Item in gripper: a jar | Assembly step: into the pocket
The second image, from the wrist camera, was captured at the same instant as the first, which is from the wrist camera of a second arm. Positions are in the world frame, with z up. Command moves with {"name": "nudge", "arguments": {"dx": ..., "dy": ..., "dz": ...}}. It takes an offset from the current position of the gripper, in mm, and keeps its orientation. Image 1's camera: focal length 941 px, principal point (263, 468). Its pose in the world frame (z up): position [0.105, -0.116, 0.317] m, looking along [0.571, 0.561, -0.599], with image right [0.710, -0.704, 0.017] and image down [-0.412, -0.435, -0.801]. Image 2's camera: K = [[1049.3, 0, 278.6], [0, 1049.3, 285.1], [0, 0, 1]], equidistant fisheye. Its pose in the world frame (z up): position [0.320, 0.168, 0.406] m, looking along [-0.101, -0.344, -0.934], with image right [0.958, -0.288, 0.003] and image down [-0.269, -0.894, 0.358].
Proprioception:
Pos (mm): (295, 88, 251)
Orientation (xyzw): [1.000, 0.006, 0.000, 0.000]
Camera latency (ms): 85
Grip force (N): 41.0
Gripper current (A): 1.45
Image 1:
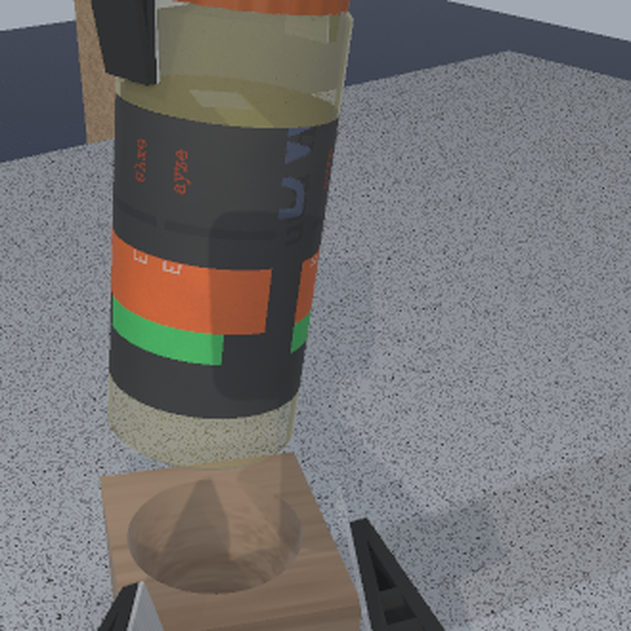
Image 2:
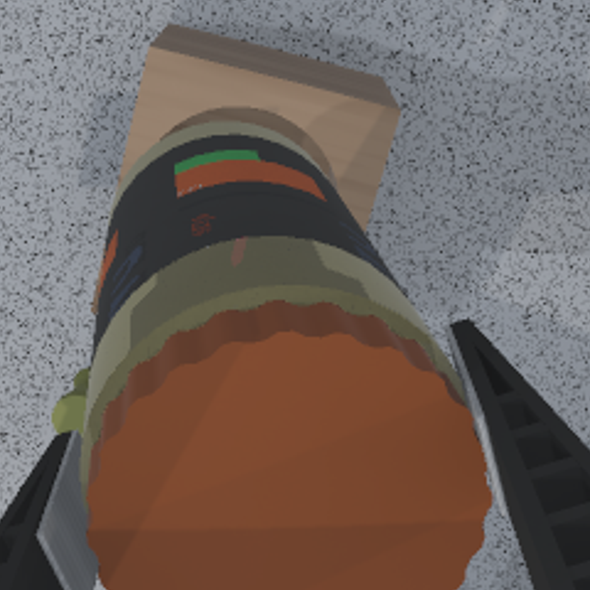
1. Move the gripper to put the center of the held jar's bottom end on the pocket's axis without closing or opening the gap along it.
{"name": "nudge", "arguments": {"dx": 0, "dy": -6, "dz": 0}}
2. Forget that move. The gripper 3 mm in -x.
{"name": "nudge", "arguments": {"dx": -3, "dy": 0, "dz": 0}}
